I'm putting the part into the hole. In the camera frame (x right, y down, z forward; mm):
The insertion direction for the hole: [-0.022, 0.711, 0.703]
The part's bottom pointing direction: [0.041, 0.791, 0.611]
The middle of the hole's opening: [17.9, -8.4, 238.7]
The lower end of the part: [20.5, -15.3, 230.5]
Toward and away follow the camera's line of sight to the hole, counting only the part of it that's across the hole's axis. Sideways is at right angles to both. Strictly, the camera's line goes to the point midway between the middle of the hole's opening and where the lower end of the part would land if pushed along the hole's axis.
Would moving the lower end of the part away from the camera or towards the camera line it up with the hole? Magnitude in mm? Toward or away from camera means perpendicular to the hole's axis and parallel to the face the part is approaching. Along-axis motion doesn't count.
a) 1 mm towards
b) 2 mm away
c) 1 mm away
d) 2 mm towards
c
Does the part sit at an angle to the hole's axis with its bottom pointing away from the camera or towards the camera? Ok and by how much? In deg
Towards, 6°
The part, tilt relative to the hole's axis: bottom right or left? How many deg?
Right, 5°
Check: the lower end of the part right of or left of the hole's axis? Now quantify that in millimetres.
Right, 3 mm
